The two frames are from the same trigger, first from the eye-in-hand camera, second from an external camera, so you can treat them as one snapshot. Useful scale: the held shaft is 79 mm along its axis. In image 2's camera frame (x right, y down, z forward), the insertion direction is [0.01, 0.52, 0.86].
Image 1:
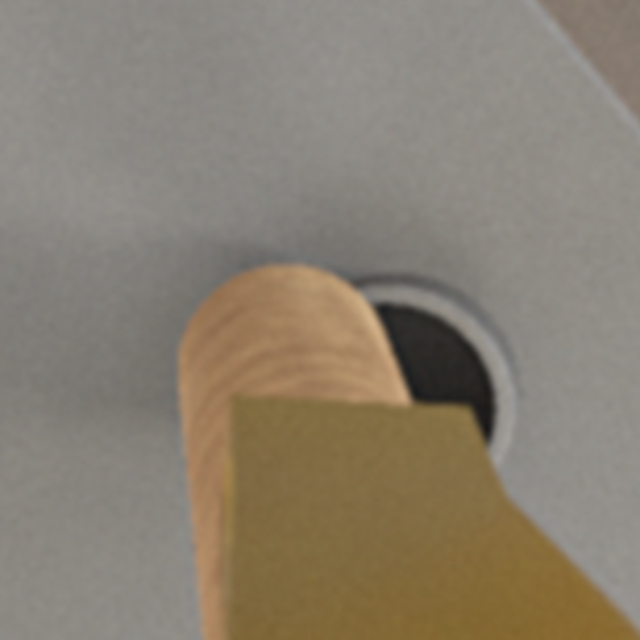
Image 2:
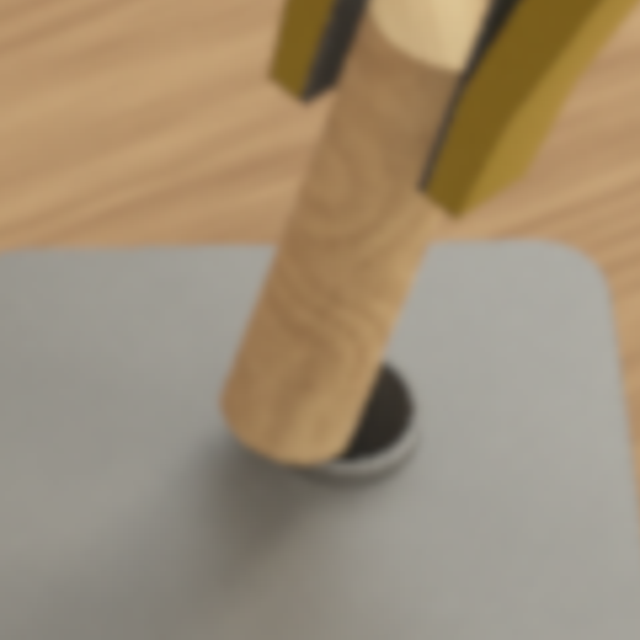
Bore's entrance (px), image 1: (390, 404)
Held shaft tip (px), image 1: (282, 365)
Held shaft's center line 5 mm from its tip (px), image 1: (286, 382)
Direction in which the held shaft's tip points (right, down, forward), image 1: [0.02, -0.38, 0.93]
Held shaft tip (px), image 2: (284, 414)
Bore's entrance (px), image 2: (346, 405)
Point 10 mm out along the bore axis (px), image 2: (352, 369)
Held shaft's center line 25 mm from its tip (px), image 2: (331, 297)
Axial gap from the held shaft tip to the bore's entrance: 4 mm
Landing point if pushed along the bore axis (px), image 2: (282, 430)
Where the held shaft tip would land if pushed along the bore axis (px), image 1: (292, 352)

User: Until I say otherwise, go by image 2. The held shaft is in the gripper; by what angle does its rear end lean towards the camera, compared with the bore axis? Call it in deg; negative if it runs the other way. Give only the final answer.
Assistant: -15.4

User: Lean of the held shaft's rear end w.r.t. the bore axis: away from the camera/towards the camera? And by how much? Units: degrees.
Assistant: 15.4 degrees away

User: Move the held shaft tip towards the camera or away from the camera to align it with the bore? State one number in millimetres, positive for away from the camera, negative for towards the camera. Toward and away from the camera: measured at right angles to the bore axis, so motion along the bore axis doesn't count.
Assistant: 6

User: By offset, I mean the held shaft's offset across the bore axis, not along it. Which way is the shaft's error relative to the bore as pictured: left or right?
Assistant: Left

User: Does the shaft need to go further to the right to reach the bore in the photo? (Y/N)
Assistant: Y

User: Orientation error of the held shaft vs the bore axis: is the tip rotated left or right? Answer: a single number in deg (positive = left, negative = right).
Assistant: 10.4

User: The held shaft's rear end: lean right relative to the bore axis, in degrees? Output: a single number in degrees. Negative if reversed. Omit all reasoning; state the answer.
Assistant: 10.4

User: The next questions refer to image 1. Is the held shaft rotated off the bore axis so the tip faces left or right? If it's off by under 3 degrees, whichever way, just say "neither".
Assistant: Left

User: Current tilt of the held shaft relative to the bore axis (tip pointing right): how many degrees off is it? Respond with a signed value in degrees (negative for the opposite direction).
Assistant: -18.5
